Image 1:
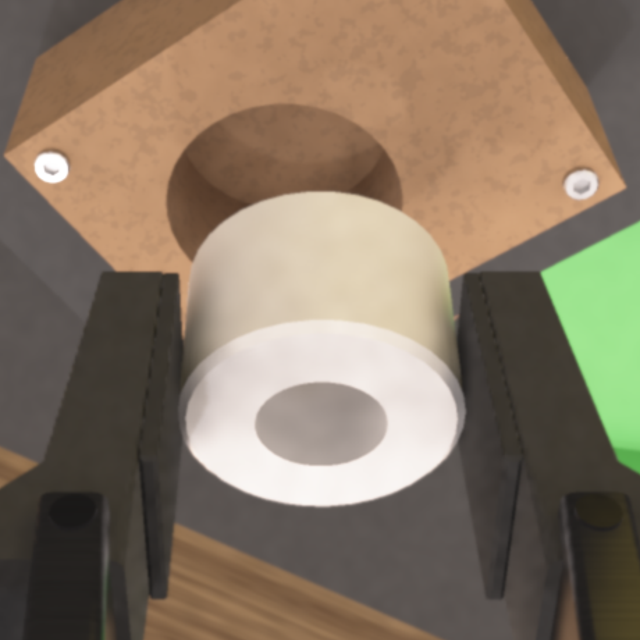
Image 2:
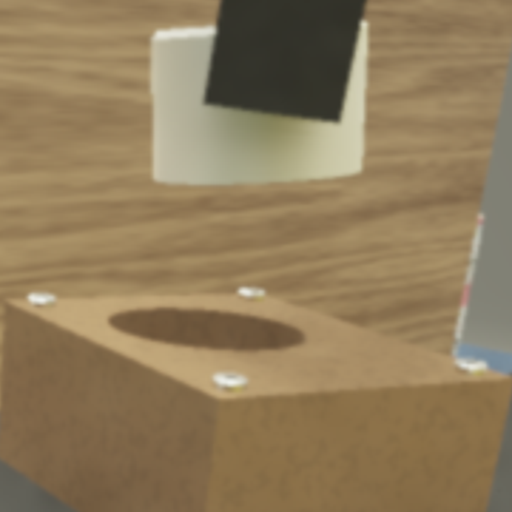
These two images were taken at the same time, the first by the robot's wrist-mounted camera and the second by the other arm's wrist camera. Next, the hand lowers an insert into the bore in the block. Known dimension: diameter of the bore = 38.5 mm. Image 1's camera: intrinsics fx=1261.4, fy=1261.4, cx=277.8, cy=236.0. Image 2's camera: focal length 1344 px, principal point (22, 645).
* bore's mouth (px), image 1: (284, 206)
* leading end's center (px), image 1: (318, 290)
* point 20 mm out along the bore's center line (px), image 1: (284, 282)
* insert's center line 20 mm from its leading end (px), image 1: (320, 399)
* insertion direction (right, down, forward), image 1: [0.00, -0.59, 0.81]
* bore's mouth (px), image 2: (206, 327)
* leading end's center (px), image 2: (256, 174)
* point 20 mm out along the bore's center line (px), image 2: (219, 220)
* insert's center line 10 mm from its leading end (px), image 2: (257, 114)
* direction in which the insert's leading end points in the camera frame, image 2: [0.06, 0.92, 0.40]
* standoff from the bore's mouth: 29 mm
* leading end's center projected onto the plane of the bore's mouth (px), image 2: (235, 335)
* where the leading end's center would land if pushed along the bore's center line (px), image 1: (314, 177)
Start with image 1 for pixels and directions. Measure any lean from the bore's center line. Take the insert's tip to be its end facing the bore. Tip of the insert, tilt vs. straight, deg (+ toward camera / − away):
7°
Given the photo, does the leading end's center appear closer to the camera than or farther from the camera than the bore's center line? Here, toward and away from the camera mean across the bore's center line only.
closer
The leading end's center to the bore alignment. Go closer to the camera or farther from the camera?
farther
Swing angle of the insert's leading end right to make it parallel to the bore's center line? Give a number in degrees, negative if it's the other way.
-1
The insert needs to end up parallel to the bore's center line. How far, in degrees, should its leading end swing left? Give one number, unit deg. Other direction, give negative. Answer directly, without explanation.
1
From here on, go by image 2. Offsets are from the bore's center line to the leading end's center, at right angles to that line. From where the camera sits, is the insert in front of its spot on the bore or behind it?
in front
